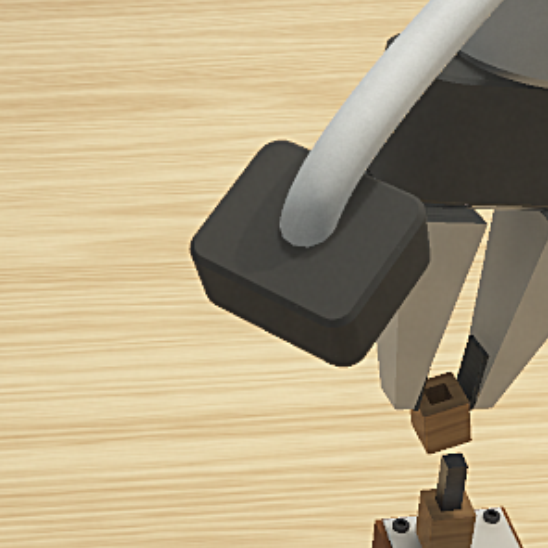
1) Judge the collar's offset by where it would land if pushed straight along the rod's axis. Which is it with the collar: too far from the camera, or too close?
Too far from the camera, 2 mm.
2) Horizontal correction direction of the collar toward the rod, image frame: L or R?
R
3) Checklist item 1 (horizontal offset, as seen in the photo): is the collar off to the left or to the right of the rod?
Left
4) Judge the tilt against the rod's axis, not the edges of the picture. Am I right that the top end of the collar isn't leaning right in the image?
Yes
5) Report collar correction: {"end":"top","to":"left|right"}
{"end":"top","to":"right"}
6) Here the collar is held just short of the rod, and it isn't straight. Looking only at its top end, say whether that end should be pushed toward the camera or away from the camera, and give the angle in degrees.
Away from the camera, 10°
